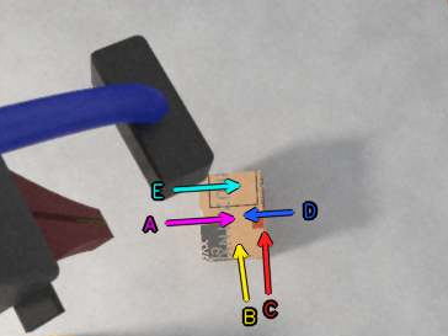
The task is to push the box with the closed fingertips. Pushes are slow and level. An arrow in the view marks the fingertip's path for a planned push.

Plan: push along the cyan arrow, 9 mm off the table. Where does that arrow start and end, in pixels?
From (175, 189) to (237, 185)

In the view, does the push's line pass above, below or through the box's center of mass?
Above it

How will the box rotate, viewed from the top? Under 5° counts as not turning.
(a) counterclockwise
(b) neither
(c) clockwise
c
